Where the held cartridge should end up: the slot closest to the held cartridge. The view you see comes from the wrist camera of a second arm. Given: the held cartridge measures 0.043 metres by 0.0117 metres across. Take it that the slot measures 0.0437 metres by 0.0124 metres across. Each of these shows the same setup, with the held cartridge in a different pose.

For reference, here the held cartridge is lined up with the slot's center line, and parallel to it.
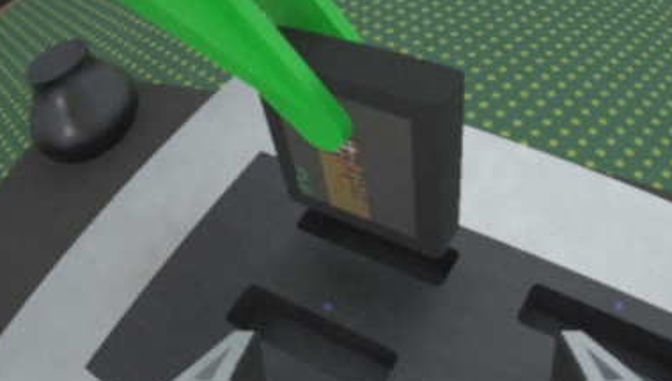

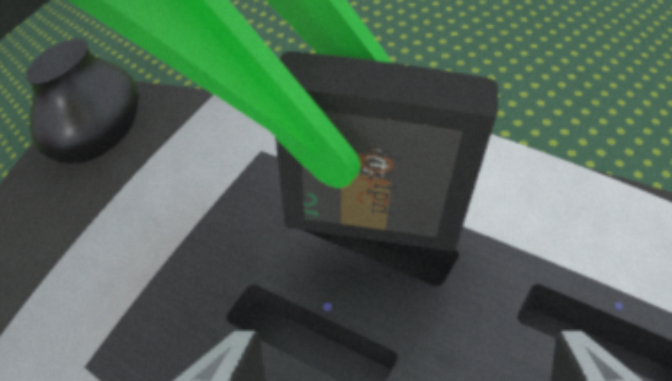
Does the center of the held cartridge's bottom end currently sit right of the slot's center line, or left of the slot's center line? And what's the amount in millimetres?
0 mm
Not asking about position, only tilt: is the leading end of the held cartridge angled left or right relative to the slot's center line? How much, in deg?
8° left
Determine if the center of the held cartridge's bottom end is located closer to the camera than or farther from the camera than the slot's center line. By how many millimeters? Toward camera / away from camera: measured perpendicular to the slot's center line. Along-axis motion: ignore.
0 mm
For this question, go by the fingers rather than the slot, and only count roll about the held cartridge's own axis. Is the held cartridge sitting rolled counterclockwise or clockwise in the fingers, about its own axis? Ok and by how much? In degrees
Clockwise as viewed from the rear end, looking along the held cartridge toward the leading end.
22° counterclockwise
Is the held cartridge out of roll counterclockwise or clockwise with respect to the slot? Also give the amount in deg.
22° counterclockwise
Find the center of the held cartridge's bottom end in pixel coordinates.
(372, 220)
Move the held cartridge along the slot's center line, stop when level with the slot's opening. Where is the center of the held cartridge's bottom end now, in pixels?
(375, 238)
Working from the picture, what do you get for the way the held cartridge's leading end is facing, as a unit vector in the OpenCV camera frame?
[-0.11, 0.50, 0.86]

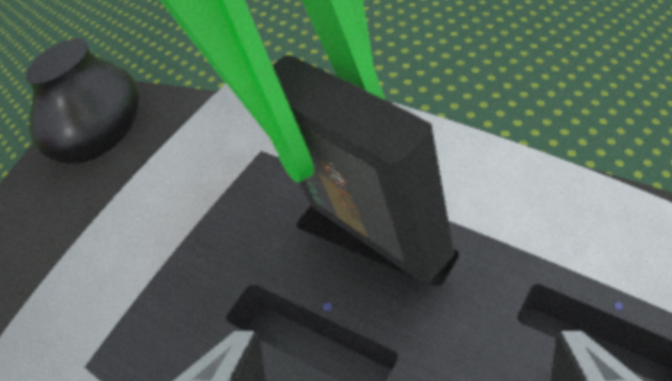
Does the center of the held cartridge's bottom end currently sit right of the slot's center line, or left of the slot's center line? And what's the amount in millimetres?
1 mm right
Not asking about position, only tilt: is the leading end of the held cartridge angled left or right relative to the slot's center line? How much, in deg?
7° right
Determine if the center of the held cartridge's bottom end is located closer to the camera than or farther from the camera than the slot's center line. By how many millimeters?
2 mm farther
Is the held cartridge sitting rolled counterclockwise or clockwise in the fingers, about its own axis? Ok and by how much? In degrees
13° counterclockwise
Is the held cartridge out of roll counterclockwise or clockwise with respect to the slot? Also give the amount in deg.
13° clockwise
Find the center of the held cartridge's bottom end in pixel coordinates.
(377, 226)
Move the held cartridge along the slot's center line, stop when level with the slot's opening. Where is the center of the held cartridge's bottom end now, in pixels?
(378, 231)
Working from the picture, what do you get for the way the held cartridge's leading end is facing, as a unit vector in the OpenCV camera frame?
[0.15, 0.46, 0.88]

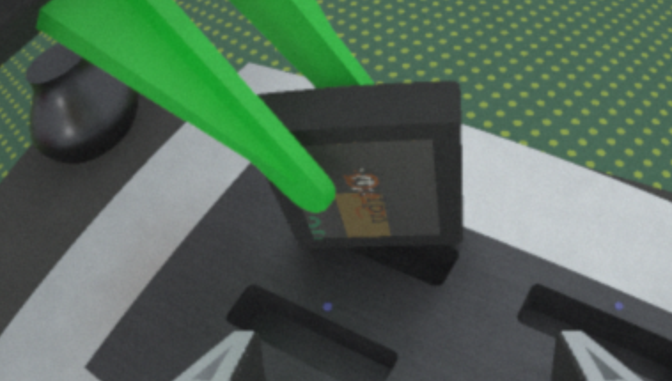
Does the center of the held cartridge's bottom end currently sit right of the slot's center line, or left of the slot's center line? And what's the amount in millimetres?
2 mm right
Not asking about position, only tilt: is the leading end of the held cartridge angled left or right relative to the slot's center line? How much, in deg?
3° right
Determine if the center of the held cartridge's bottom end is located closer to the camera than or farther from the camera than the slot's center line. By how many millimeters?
2 mm farther
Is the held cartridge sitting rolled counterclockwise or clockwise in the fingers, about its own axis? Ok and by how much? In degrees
26° counterclockwise
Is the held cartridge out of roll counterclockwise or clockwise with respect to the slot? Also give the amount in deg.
26° counterclockwise
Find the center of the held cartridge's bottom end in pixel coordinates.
(379, 227)
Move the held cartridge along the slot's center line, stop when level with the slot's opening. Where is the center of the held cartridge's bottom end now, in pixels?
(380, 230)
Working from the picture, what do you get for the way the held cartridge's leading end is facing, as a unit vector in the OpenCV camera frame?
[0.09, 0.44, 0.89]
